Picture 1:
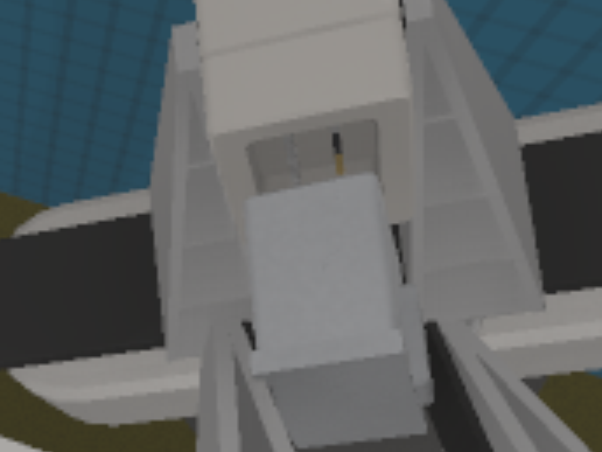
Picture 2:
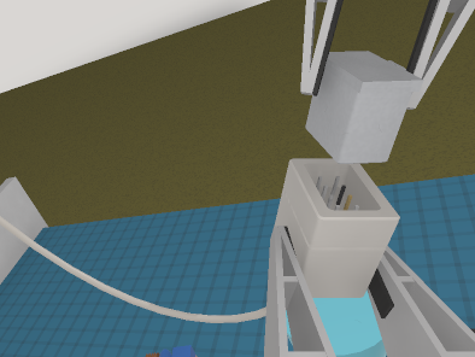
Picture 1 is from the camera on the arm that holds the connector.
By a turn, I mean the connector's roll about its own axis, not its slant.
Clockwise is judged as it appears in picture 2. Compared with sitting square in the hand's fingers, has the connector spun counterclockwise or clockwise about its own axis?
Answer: counterclockwise

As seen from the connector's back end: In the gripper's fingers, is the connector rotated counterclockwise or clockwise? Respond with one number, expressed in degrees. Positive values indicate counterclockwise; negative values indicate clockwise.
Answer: 28

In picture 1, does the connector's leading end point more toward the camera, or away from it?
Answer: away

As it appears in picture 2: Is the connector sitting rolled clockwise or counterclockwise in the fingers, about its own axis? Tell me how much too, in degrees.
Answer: counterclockwise, 28 degrees

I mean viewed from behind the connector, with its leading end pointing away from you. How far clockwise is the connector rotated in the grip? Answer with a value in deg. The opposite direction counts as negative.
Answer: -28
